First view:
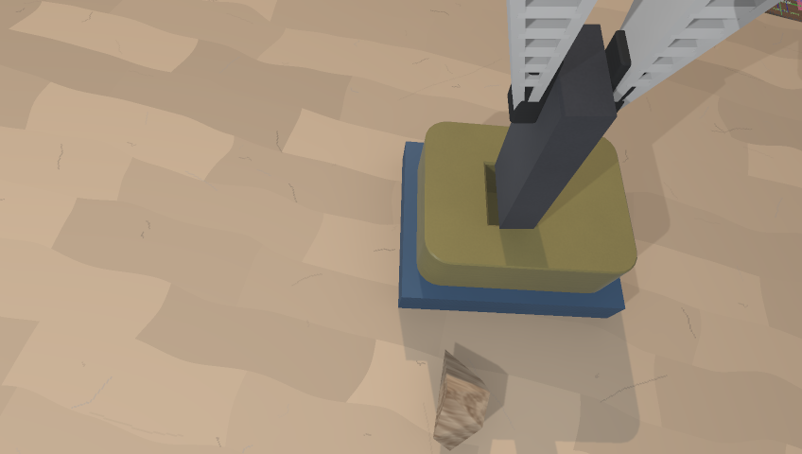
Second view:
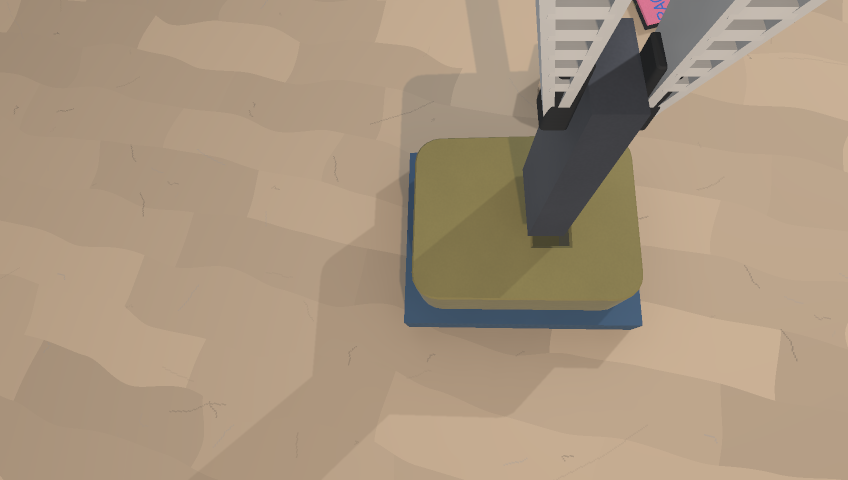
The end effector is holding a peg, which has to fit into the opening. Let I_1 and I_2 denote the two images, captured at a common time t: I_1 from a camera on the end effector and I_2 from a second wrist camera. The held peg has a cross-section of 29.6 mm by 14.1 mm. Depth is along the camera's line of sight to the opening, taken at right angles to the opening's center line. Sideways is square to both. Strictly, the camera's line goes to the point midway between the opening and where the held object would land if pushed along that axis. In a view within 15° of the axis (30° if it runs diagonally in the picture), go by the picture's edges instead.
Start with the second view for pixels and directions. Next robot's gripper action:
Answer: Swing the peg's top 3° left and 7° to the near side, pivoting on its tip. Move the peg 3.9 mm right and 1.2 mm to the near side. Then push it straight in.
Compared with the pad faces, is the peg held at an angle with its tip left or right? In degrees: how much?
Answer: 0°
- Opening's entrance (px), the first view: [504, 193]
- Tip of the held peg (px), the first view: [513, 196]
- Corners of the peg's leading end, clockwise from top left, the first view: [494, 165], [527, 165], [533, 228], [499, 228]
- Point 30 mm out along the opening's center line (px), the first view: [527, 155]
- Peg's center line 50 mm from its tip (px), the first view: [547, 133]
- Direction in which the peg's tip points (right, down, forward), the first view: [0.00, 0.35, 0.94]
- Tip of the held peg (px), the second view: [542, 201]
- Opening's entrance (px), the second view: [549, 210]
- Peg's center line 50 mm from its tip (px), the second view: [577, 134]
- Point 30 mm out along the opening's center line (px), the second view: [561, 181]
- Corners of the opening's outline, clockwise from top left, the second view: [530, 176], [565, 175], [569, 245], [533, 245]
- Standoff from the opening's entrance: 2.9 mm
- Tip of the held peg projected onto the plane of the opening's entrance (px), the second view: [541, 204]
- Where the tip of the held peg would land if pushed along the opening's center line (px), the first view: [511, 199]
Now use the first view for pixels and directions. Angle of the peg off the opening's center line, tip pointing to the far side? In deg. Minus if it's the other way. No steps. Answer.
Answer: +7
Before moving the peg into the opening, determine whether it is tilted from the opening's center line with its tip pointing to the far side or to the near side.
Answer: Far side
